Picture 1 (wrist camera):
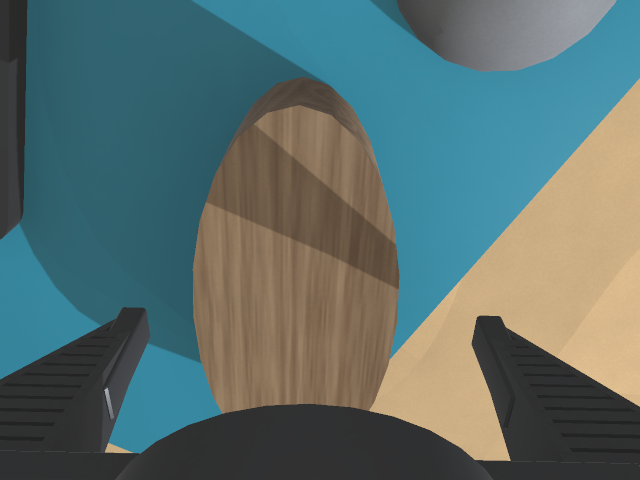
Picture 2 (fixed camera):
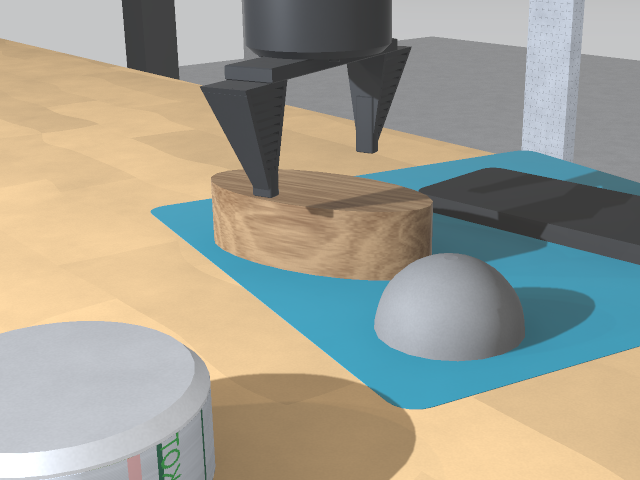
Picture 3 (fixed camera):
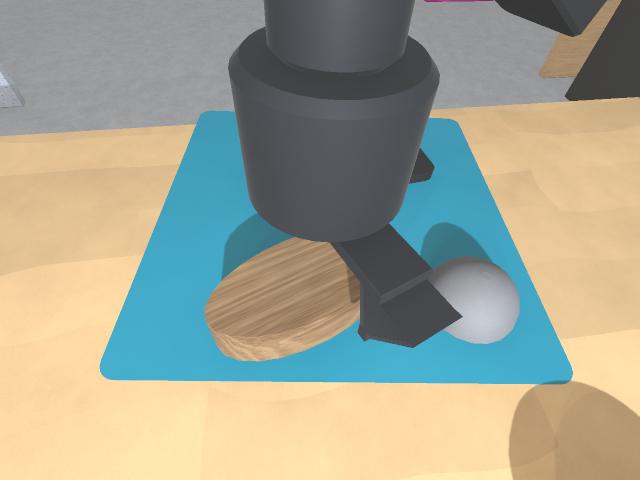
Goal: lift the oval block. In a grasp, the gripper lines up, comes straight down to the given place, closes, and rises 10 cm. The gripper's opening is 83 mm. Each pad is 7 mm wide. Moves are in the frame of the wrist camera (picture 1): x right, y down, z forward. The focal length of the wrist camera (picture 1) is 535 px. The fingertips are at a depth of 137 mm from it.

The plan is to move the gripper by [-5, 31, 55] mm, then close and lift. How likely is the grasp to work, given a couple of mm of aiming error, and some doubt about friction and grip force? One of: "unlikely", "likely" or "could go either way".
could go either way
